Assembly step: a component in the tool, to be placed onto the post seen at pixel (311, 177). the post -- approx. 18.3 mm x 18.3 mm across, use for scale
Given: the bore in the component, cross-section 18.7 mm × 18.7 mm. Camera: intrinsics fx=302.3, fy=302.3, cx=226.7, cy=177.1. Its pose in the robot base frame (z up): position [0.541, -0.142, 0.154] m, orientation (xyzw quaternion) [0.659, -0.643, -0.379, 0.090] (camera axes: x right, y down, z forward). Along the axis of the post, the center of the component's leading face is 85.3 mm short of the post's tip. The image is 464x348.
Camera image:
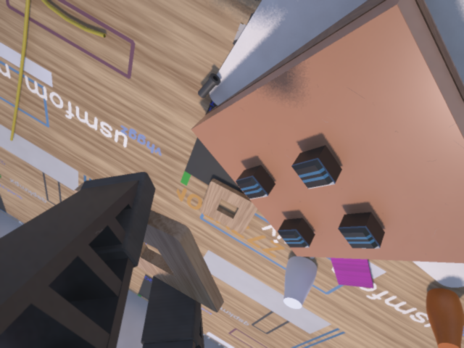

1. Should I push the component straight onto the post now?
Not yet. Roll the component 33° counterclockwise, as seen from its back end. Shift the component 3.96 cm right and 1.91 cm to the far side. Then slide it straight on.
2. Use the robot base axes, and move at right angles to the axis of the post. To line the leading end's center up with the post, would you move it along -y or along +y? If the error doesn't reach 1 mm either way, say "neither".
-y
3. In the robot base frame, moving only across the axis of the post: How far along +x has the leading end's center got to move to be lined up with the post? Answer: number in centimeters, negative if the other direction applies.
-3.52
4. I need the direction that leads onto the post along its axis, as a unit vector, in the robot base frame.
[0.13, -0.18, -0.98]
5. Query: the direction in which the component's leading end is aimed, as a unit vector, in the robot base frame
[0.13, -0.18, -0.98]
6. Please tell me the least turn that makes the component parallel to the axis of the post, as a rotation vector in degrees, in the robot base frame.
[0, 0, 0]
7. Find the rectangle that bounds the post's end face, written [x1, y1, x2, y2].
[294, 165, 328, 188]
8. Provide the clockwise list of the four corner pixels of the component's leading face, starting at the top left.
(82, 179), (188, 225), (225, 303), (138, 254)
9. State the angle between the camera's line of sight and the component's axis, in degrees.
75°
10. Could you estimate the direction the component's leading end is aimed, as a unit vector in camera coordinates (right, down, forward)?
[0.53, -0.66, 0.54]
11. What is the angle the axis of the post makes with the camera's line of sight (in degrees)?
49°
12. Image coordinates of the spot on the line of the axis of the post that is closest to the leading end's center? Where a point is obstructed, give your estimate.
(232, 315)
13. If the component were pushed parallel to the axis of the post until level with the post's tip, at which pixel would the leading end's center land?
(263, 116)
